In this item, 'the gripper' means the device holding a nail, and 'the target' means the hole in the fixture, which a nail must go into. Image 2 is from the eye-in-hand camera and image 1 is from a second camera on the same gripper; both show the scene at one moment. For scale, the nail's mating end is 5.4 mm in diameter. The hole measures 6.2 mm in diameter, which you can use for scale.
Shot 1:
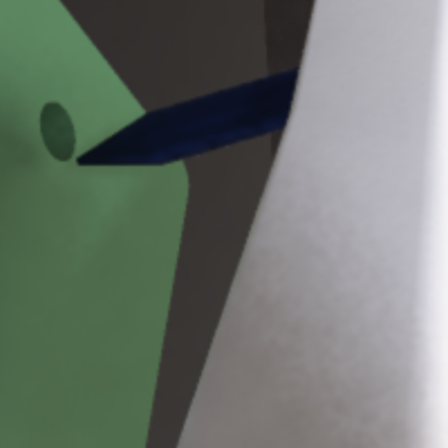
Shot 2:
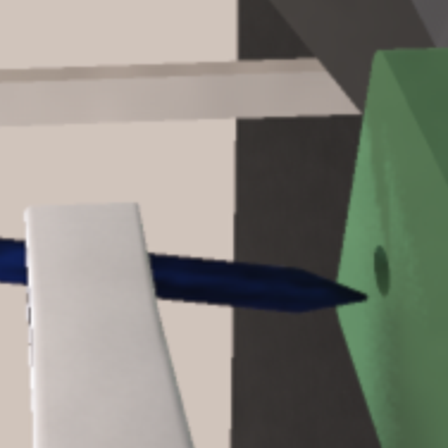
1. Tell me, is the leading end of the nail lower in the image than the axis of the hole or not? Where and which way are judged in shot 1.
yes
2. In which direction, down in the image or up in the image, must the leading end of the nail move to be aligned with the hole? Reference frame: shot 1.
up
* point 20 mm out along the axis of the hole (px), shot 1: [238, 81]
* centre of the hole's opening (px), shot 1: [58, 131]
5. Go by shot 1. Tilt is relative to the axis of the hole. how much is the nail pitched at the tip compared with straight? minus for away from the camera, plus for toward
+8°
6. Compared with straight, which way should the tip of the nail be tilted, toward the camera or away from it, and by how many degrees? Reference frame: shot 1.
Away from the camera, 8°
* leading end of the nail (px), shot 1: [78, 161]
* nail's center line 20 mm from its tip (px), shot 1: [272, 103]
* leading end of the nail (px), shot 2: [366, 297]
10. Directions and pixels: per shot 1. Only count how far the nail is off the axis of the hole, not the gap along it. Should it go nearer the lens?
No
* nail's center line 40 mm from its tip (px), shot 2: [33, 263]
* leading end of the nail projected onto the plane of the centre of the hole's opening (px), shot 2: [393, 296]
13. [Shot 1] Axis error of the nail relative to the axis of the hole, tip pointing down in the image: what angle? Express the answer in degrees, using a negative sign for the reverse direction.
+1
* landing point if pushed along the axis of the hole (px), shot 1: [50, 169]
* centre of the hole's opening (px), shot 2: [381, 270]
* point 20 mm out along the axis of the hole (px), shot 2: [219, 276]
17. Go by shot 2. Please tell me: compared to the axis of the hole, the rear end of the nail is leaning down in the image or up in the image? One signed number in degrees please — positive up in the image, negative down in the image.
+8
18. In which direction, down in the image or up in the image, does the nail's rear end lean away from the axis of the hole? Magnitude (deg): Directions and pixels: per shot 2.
up, 8°
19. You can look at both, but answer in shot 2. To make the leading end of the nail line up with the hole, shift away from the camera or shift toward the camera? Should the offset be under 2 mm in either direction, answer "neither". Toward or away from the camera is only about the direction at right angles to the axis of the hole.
away
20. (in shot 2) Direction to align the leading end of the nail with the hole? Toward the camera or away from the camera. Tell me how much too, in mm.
away, 3 mm
